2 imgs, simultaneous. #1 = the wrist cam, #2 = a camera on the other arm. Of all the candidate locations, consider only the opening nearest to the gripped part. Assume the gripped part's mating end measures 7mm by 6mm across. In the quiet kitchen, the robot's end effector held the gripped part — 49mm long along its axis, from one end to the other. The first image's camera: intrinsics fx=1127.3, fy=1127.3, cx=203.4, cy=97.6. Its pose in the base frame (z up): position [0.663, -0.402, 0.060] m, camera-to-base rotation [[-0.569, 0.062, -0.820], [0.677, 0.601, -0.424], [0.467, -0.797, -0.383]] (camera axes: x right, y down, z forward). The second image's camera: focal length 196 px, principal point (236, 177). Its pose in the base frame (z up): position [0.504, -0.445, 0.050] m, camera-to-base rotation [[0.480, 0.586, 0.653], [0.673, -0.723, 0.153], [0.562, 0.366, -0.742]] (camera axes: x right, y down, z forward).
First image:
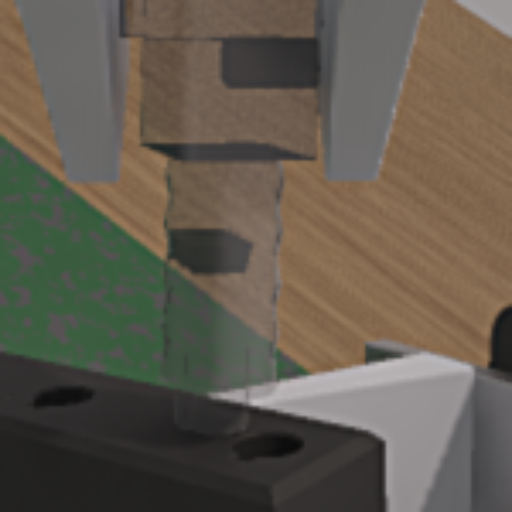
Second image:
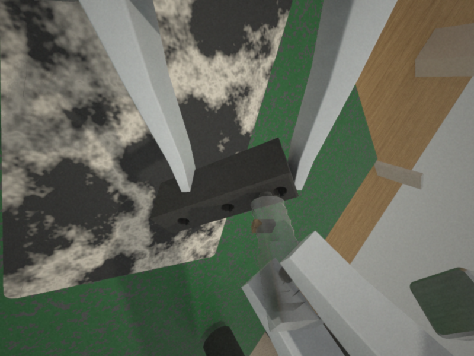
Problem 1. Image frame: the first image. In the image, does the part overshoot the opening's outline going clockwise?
Yes.

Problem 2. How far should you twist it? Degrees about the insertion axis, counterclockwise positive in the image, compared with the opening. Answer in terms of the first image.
+33

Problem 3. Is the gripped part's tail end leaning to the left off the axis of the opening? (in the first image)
No

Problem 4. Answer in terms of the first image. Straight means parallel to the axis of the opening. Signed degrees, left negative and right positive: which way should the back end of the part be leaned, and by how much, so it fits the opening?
-4°
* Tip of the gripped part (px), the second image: (265, 195)
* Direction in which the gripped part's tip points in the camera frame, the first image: [-0.03, 1.00, 0.07]
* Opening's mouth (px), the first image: (266, 444)

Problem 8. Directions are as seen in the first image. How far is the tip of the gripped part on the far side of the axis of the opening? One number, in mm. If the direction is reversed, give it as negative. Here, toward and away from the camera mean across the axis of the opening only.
4.8

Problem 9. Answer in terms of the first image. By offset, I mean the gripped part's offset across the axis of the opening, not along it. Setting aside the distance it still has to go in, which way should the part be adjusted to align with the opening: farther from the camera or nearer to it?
Nearer
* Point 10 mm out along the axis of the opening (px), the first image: (263, 337)

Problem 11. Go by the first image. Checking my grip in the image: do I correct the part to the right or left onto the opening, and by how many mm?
Right, 4.7 mm
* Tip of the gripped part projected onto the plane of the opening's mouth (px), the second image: (265, 194)
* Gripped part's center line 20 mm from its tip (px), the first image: (222, 220)
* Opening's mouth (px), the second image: (279, 191)
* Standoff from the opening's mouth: 0.3 mm
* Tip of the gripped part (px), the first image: (215, 424)
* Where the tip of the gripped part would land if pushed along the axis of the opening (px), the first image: (216, 427)

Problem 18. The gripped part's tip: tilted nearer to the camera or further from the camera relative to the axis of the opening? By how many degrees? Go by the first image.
1° further
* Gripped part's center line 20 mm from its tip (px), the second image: (275, 234)
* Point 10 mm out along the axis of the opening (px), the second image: (284, 210)
